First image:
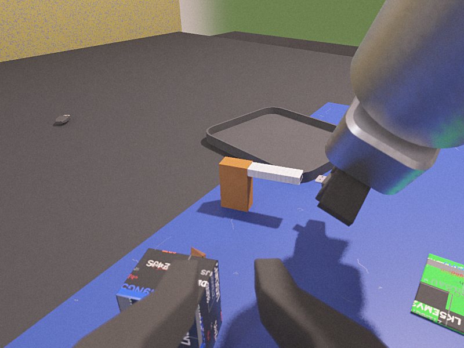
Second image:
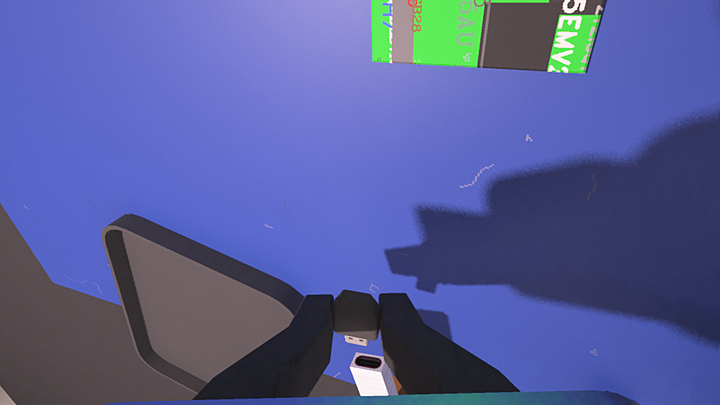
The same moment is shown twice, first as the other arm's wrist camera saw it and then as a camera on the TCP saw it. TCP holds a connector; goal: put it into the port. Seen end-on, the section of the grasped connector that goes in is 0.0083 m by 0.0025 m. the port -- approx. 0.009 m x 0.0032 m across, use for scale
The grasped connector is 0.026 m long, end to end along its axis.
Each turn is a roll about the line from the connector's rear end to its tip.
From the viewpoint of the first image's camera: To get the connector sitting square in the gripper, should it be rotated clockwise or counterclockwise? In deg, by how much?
counterclockwise, 13°

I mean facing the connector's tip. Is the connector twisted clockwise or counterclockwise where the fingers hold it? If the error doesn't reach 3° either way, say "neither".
counterclockwise

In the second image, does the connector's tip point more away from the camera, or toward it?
away

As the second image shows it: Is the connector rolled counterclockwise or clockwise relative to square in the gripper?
clockwise

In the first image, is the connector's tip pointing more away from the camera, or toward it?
away
